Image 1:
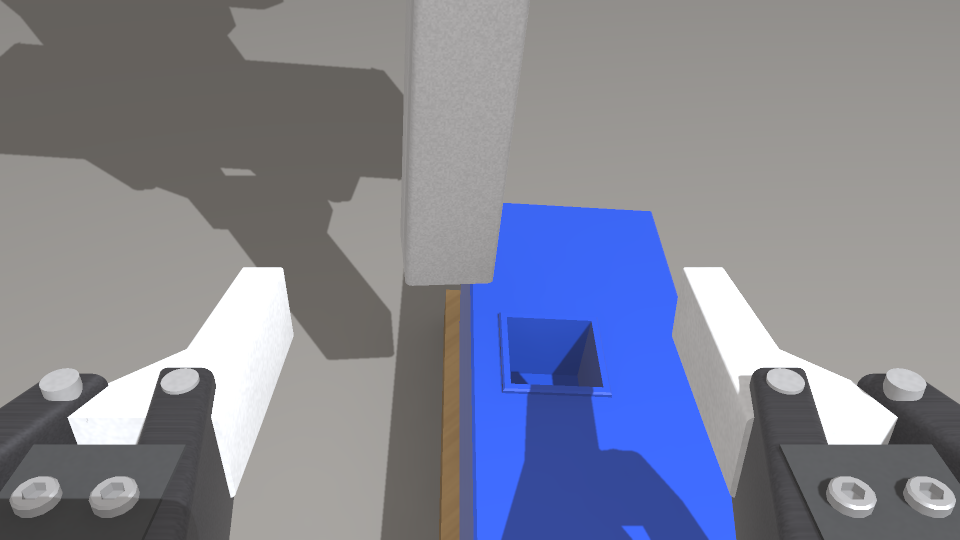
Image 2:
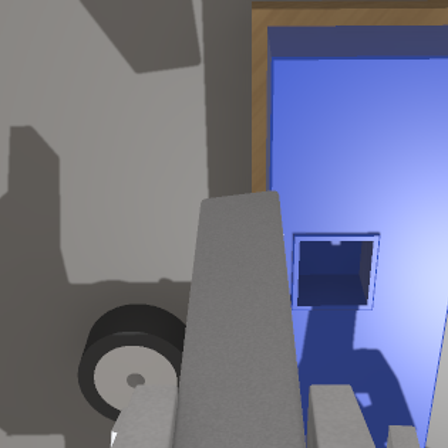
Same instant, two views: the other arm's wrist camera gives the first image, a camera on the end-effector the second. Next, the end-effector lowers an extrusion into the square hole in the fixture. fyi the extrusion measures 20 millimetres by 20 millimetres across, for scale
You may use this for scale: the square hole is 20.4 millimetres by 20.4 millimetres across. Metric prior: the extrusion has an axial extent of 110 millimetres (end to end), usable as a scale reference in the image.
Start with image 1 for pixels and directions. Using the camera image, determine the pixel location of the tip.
(445, 255)

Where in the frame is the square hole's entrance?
(553, 350)

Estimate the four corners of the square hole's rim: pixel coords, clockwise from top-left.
(506, 316), (591, 320), (603, 387), (511, 383)

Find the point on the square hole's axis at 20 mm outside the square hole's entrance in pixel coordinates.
(567, 286)

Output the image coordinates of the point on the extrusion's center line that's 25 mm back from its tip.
(452, 166)

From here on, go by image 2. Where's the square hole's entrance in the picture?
(334, 274)

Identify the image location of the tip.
(244, 231)

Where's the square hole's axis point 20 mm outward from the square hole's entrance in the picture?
(341, 308)

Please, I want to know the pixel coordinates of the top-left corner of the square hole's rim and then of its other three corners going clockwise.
(299, 241), (373, 240), (367, 305), (297, 305)

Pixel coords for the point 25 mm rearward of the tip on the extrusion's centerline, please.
(244, 275)

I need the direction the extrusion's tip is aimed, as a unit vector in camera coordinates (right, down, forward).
[0.00, -0.57, 0.82]

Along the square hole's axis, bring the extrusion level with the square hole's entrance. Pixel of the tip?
(244, 214)

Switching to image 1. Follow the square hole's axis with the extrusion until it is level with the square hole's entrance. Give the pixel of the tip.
(442, 290)

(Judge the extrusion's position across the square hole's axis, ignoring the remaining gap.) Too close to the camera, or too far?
Too far.

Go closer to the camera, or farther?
Closer.

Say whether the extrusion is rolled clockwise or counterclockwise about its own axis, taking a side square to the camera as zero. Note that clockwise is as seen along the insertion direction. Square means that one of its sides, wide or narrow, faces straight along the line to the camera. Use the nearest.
Counterclockwise

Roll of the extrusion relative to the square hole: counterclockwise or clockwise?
Counterclockwise

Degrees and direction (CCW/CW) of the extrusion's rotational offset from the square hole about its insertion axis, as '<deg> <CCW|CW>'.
7.0 CCW
